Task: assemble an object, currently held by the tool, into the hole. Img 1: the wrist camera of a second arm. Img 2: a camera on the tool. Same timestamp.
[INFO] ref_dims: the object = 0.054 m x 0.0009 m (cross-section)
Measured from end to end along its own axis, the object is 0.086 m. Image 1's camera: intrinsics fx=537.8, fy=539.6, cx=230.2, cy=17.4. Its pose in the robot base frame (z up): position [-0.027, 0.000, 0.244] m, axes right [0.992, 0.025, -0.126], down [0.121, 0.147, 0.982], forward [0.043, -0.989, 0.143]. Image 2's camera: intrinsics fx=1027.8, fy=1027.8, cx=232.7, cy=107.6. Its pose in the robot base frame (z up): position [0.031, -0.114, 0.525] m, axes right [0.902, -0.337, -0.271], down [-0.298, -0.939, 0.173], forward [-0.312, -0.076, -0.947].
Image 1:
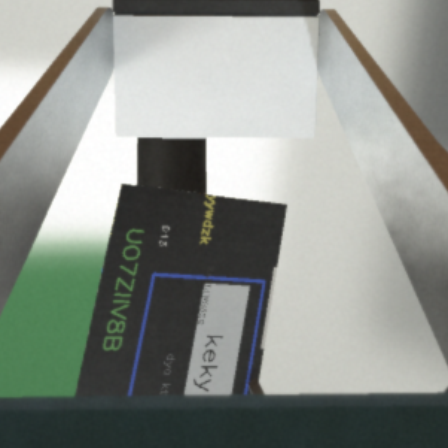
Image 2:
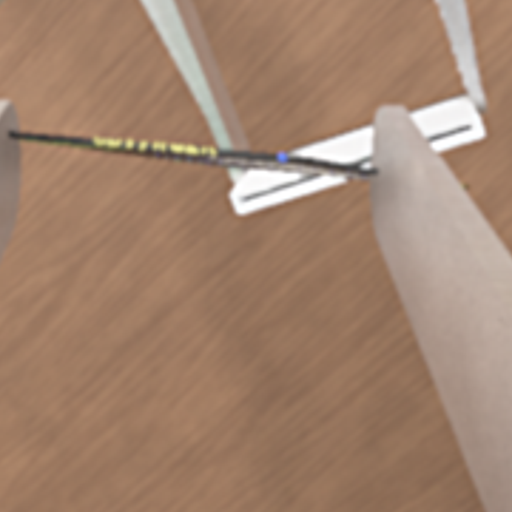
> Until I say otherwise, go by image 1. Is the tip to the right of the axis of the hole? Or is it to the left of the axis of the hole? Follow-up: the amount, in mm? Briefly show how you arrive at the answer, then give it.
Tip at [209, 194], hole at [215, 134]
Gap along the axis ≈ 17.7 mm
Pushed straight in, it lands at [209, 136]
Its miss has a component of 6.0 px to the left
Scale that way ≈ 3.41 px/mm
Offset = 6.0 / 3.41 = 1.8 mm
Final answer: Left, 1.8 mm
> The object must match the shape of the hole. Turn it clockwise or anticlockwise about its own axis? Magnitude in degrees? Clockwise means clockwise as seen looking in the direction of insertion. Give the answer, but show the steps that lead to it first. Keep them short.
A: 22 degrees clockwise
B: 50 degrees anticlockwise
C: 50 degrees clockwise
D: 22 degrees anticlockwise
Across its tip, its midline runs from [126, 183] to [283, 203]
Matched to the hole, that would run from [124, 178] to [293, 210]
So it's rolled about 22° clockwise
Final answer: D
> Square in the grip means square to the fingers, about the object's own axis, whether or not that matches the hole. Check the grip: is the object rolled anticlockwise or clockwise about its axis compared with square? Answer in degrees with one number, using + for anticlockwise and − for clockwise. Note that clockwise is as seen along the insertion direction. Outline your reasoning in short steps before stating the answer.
Across its tip, its midline runs from [126, 183] to [283, 203]
Square in the fingers, that would run from [124, 181] to [286, 205]
So it's rolled about 6° clockwise
Final answer: -6
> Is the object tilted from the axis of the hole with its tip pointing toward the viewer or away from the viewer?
Away
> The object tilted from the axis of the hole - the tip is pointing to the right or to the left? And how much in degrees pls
Right, 11 degrees
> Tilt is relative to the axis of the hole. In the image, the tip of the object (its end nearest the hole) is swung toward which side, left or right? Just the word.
right
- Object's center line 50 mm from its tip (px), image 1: [175, 377]
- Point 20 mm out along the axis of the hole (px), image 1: [215, 198]
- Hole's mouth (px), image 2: [354, 165]
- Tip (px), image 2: [339, 175]
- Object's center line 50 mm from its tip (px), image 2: [237, 160]
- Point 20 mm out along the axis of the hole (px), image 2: [349, 182]
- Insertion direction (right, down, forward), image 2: [0.17, -0.13, 0.98]
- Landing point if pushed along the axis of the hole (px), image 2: [344, 160]
